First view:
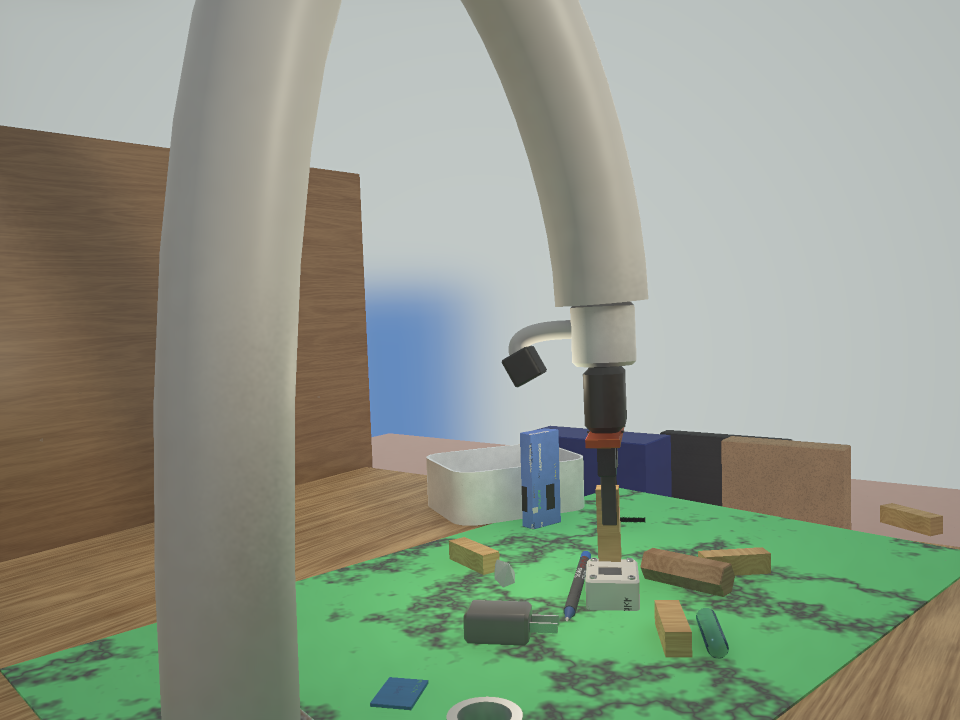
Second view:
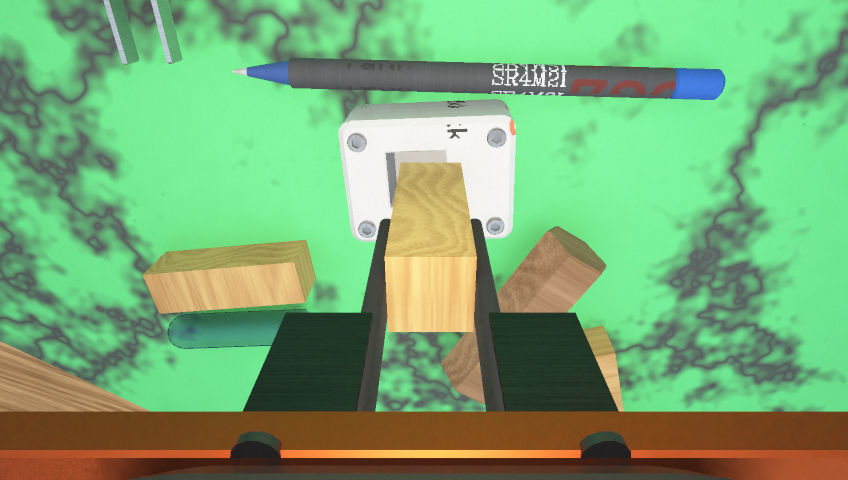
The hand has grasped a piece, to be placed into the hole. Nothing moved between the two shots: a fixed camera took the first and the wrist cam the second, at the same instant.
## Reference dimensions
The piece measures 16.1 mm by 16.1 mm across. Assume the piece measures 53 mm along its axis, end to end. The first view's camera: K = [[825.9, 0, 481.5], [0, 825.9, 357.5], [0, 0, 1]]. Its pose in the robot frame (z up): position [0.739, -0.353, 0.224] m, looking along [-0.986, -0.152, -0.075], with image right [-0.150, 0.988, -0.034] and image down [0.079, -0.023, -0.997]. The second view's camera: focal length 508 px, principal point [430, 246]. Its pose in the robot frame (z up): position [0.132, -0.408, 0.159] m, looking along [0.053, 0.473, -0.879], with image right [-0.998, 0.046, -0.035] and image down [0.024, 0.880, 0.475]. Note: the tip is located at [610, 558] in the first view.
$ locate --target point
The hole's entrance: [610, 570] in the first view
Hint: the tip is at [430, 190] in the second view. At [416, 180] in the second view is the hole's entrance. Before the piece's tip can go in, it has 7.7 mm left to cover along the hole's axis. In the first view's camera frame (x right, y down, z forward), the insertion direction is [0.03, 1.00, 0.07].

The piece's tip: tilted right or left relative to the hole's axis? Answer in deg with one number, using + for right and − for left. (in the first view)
1
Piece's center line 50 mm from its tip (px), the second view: [430, 287]
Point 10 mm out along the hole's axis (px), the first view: [609, 557]
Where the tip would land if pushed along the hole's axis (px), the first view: [610, 568]
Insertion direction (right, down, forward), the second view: [0.04, -0.47, 0.88]
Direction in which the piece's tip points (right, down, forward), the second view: [0.00, -0.46, 0.89]
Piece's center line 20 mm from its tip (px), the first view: [609, 531]

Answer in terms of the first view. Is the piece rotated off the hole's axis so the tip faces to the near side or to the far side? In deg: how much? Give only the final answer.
Near side, 2°

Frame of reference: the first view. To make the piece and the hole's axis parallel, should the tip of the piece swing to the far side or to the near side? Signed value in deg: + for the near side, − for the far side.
-2

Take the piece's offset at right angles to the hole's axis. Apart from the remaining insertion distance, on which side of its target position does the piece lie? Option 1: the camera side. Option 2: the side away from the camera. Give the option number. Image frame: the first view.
2

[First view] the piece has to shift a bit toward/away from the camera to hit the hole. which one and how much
toward, 4.3 mm
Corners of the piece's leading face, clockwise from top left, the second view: [400, 162], [460, 162], [459, 217], [402, 217]
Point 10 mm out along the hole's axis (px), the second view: [414, 193]
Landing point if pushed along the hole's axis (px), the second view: [431, 180]
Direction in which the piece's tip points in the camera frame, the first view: [0.04, 1.00, 0.04]

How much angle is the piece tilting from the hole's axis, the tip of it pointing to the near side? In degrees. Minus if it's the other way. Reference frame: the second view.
-1

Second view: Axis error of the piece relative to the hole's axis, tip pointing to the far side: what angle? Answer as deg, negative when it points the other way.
1
